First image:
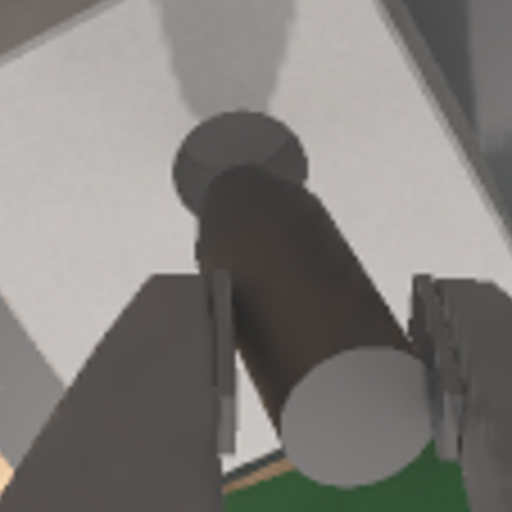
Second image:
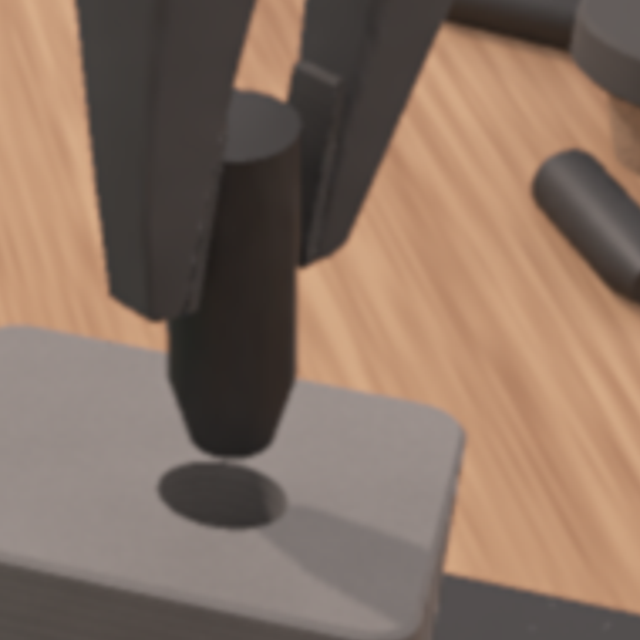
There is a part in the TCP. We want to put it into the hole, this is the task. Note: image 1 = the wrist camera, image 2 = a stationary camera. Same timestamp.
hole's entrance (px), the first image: (240, 171)
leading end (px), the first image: (243, 205)
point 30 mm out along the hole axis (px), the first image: (262, 335)
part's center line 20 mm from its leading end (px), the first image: (302, 313)
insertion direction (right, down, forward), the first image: [0.00, -0.47, 0.88]
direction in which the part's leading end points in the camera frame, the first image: [-0.18, -0.45, 0.87]
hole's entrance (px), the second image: (222, 494)
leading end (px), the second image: (231, 433)
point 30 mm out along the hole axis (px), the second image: (258, 224)
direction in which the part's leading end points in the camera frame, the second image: [0.09, 0.83, 0.54]
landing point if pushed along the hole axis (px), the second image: (223, 494)
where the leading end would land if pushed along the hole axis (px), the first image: (238, 171)

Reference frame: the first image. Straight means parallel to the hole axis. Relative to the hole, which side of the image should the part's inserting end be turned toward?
Right

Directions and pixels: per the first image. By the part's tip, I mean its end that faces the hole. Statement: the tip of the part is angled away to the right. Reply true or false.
false

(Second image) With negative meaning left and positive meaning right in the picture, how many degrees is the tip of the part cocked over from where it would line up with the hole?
5.9°
